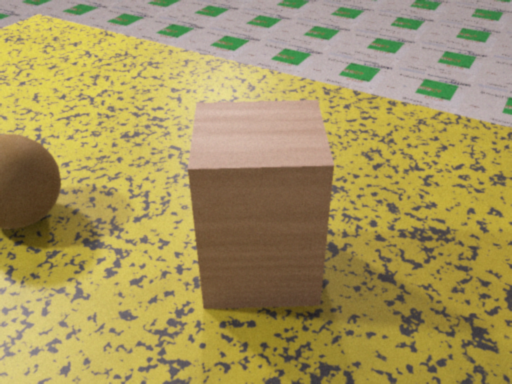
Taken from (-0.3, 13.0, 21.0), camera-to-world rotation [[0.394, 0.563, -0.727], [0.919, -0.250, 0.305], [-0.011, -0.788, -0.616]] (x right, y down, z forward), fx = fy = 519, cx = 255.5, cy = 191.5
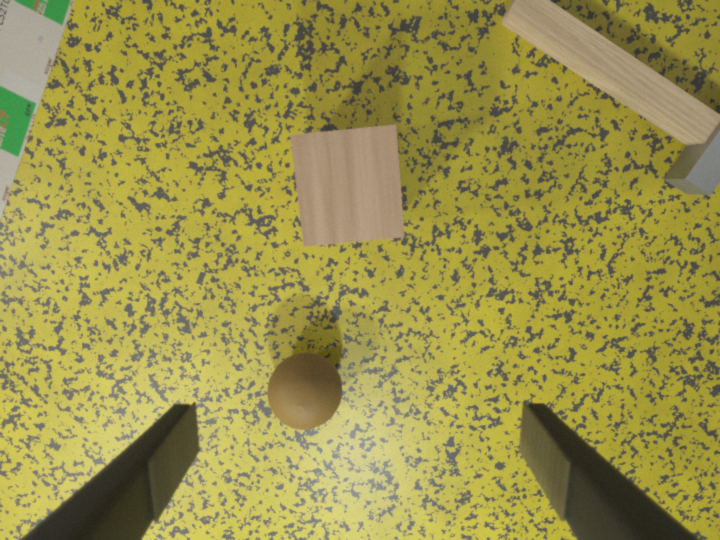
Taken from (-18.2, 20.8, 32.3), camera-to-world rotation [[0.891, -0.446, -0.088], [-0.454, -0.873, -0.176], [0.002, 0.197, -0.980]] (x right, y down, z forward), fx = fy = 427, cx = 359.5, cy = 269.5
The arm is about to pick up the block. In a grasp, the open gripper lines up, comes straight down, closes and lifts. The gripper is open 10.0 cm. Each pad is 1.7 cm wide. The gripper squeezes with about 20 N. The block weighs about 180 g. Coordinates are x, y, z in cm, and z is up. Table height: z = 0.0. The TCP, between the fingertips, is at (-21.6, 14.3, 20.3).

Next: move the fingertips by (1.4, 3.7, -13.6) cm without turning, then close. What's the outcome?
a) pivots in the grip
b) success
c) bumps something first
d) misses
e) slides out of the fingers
b
